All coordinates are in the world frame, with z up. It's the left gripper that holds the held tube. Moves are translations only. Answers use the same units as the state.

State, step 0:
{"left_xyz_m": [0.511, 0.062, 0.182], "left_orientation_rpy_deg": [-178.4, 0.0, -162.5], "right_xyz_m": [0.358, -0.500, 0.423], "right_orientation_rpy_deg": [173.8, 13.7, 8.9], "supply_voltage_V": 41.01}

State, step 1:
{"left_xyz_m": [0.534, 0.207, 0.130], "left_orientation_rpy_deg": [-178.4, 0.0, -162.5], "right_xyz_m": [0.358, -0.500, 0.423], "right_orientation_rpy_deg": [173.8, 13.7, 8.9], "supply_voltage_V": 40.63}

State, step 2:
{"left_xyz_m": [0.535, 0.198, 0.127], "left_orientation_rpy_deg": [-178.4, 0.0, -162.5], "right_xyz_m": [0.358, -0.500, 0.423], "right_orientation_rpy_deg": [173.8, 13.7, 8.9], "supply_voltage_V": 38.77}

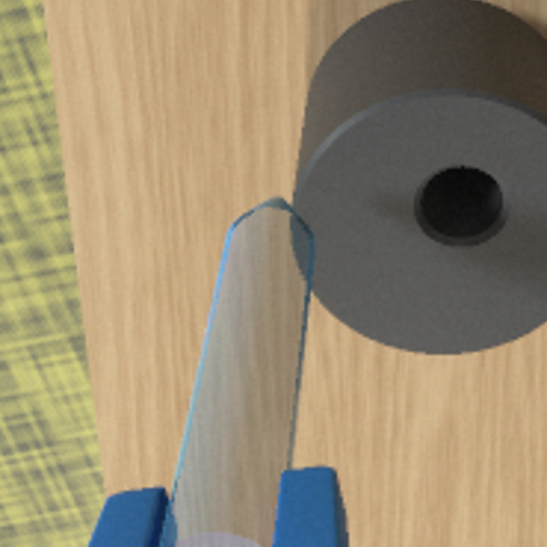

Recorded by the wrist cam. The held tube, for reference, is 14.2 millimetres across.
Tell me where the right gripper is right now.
[0.358, -0.500, 0.423]

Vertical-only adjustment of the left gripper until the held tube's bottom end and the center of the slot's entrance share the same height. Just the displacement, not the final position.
[0.000, 0.000, -0.012]
